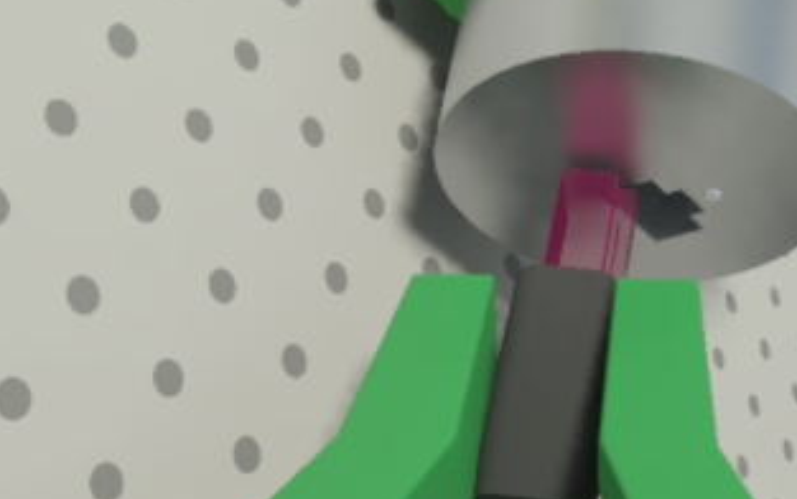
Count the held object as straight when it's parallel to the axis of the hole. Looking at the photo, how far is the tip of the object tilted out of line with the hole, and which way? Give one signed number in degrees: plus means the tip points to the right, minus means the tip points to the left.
3°
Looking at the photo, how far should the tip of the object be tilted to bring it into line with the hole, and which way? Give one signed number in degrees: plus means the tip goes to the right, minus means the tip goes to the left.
-3°
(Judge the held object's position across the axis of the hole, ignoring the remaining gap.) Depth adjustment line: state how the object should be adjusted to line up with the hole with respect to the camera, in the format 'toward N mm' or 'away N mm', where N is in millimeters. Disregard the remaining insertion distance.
away 3.8 mm
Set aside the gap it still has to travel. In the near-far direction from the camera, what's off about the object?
It's too near the camera.
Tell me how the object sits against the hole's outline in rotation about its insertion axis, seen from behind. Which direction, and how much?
Clockwise, 32 degrees
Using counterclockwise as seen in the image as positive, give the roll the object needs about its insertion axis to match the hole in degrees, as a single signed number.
32
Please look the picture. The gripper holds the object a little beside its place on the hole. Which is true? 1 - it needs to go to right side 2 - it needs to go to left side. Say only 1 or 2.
1
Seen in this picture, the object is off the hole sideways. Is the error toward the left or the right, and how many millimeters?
Toward the left, 7.7 mm
